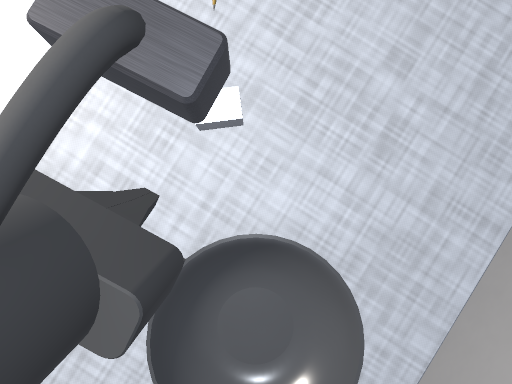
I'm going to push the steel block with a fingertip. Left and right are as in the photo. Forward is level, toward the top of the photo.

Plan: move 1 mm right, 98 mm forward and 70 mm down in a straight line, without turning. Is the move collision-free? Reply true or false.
true
